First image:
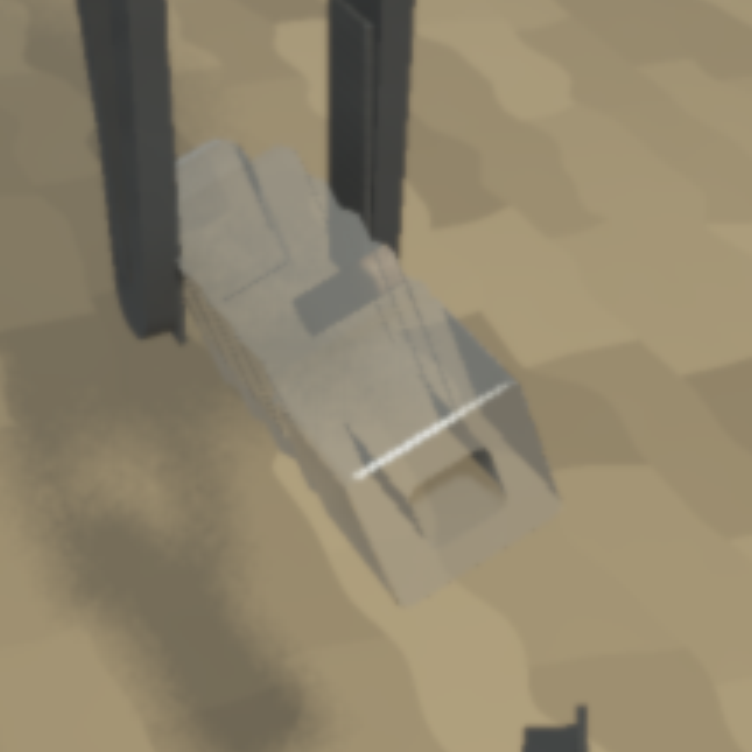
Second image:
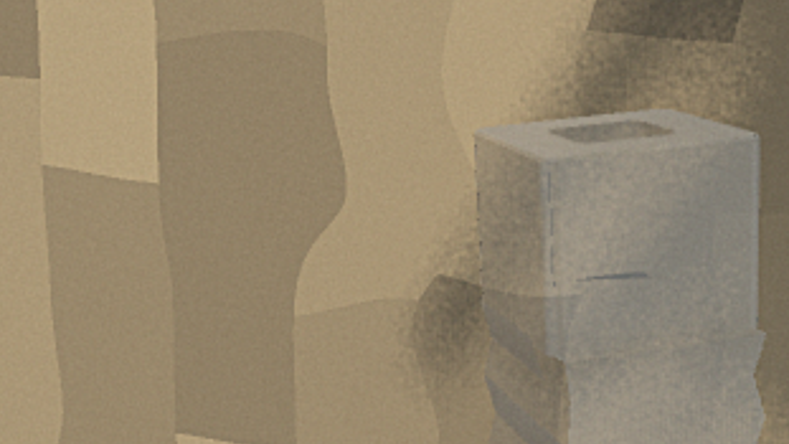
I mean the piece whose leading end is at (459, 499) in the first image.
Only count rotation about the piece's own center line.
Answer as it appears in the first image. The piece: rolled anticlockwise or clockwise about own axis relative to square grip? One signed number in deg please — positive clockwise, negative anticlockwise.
-20
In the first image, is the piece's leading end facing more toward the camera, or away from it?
toward
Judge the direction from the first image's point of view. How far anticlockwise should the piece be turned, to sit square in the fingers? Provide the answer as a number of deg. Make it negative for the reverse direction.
-20
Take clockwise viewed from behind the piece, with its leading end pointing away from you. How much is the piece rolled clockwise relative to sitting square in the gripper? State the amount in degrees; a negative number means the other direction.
20
